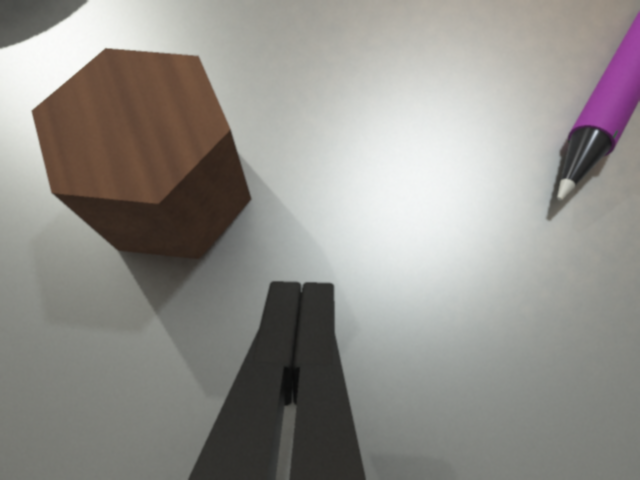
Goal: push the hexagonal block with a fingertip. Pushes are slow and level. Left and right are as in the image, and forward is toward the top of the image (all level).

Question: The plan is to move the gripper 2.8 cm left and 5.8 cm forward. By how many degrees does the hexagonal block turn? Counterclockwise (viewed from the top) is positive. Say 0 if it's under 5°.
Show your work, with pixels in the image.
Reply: The push goes from (302, 299) to (216, 121).
In the image, it goes mostly up.
The center of mass is at (155, 160). Projected to the push's height, it's at (141, 137).
The push's line passes right of the center of mass.
Pushing up, right of the center of mass, turns it counterclockwise.
Answer: 28

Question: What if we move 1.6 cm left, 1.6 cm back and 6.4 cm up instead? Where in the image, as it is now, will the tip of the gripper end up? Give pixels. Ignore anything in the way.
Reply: (161, 294)
